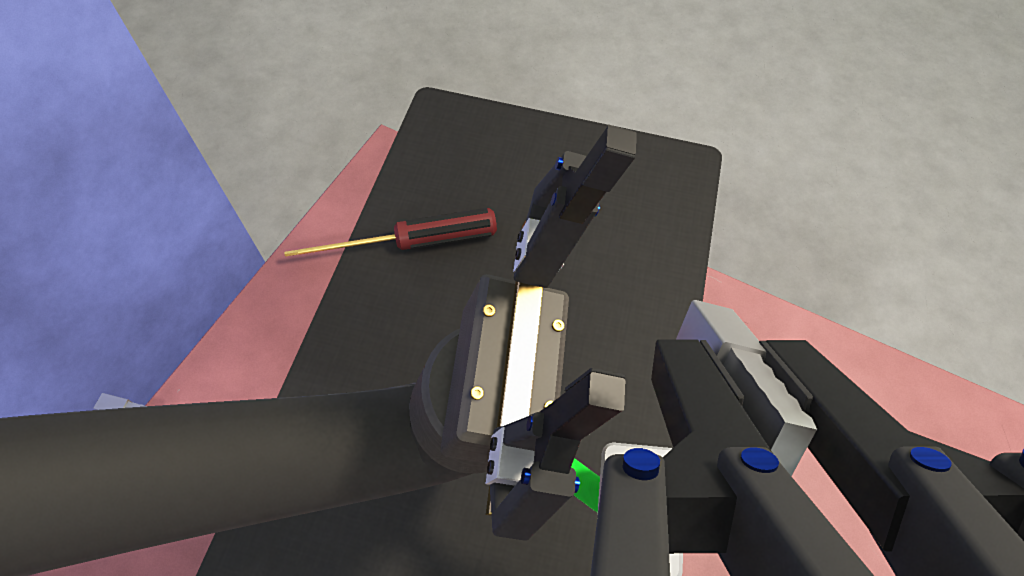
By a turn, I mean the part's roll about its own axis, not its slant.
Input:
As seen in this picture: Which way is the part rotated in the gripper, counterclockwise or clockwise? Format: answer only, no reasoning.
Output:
Clockwise
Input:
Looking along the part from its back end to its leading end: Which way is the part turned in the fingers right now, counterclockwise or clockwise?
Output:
Clockwise
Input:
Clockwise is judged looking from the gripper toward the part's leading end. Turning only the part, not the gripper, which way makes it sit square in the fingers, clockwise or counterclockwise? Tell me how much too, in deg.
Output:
14.2 degrees counterclockwise
